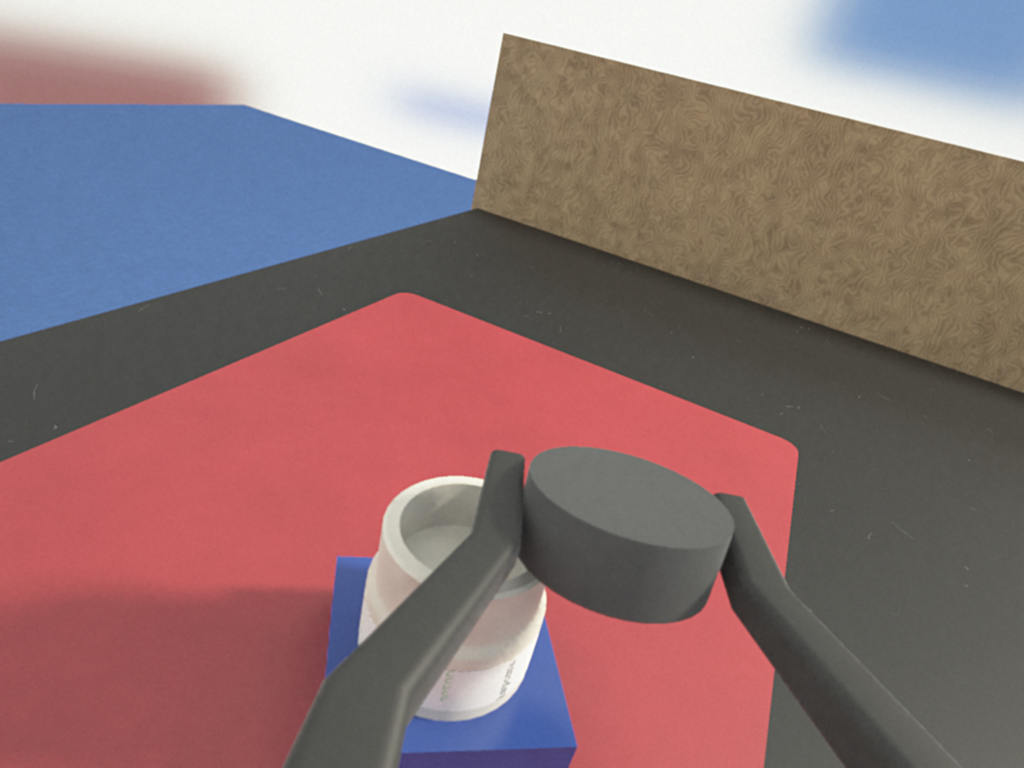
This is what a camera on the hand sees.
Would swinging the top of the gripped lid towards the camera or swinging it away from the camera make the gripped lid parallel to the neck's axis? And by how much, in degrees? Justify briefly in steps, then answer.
If it were straight, the gripped lid would be seen about 50° from end-on
It's seen about 62° from end-on
Its top leans 62 - 50 = 12° away from the camera, so its bottom points towards the camera
Final answer: Towards, 12 deg
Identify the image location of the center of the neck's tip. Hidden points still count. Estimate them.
(471, 529)
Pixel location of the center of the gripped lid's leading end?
(609, 558)
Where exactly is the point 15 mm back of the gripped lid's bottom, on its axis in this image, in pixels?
(626, 502)
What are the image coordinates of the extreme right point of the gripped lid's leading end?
(708, 588)
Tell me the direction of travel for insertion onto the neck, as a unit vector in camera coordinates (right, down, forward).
[-0.21, 0.85, 0.48]
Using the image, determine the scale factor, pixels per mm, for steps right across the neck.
4.1
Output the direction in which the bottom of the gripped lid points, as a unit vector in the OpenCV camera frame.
[-0.22, 0.93, 0.29]
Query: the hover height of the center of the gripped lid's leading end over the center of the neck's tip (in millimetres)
4.9 mm
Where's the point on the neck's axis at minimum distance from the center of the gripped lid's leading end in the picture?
(475, 513)
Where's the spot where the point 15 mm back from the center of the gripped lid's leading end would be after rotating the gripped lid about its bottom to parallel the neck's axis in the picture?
(627, 509)
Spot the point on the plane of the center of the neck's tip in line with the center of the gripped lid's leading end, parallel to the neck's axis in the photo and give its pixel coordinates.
(603, 573)
